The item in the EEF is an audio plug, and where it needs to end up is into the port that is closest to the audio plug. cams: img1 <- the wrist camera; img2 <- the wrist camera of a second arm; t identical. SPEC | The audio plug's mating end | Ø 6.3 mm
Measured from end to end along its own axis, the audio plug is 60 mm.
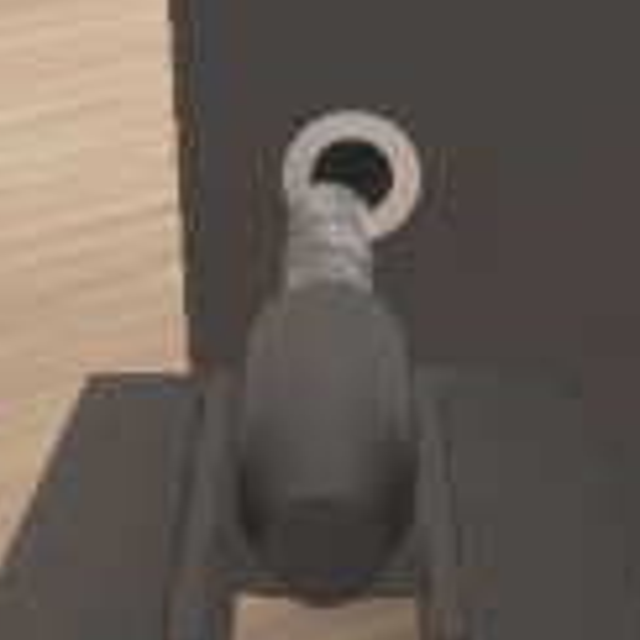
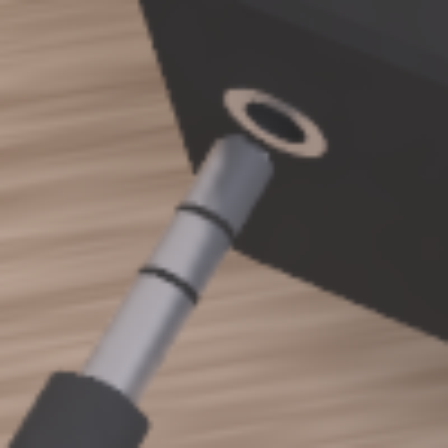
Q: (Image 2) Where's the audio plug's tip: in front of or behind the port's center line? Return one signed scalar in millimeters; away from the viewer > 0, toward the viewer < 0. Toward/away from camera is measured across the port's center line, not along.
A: 3
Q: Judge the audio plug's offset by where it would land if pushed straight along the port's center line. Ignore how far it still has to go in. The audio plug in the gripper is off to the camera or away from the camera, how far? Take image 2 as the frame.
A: Away from the camera, 3 mm.
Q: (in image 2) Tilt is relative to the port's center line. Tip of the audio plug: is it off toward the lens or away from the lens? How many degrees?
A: Away from the lens, 4.3°
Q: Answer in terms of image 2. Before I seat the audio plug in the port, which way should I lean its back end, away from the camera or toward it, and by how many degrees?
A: Away from the camera, by 4.3 degrees.
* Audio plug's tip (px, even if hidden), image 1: (329, 218)
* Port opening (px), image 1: (351, 177)
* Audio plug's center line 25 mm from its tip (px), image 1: (327, 327)
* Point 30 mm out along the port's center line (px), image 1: (343, 331)
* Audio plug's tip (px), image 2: (248, 150)
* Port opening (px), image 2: (275, 122)
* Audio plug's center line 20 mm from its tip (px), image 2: (151, 315)
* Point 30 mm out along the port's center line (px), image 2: (123, 380)
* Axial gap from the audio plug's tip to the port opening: 3 mm
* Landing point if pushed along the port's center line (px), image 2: (262, 127)
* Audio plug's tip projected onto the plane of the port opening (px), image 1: (330, 205)
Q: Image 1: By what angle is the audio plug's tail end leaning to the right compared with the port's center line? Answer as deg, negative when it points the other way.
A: 1.1
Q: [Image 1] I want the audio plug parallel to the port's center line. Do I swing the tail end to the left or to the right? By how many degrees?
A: 1.1 degrees left
